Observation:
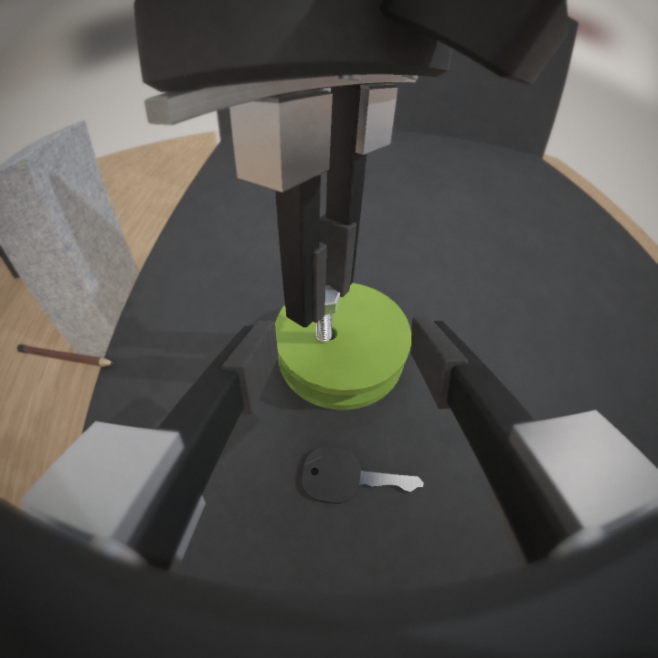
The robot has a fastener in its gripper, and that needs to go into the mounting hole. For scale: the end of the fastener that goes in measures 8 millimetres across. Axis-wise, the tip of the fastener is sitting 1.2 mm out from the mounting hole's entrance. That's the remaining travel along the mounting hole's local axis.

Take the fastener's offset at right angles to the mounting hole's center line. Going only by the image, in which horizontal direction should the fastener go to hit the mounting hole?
Rightward

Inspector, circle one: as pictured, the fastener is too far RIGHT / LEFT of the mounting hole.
Left

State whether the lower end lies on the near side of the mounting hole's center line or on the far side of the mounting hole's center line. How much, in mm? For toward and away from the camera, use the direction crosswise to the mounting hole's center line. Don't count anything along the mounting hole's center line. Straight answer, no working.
3.4 mm to the near side

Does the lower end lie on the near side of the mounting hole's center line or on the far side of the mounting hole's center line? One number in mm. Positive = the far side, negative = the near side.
-3.4

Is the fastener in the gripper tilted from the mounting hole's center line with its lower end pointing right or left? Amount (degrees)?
1° left
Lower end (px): [323, 336]
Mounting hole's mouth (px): [327, 333]
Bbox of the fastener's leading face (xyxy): [316, 330, 331, 342]
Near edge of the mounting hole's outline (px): [327, 339]
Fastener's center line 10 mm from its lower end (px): [324, 324]
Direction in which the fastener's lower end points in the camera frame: [-0.05, 0.63, 0.77]
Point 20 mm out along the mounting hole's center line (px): [328, 307]
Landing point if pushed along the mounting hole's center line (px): [323, 337]
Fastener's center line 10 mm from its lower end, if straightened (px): [324, 324]
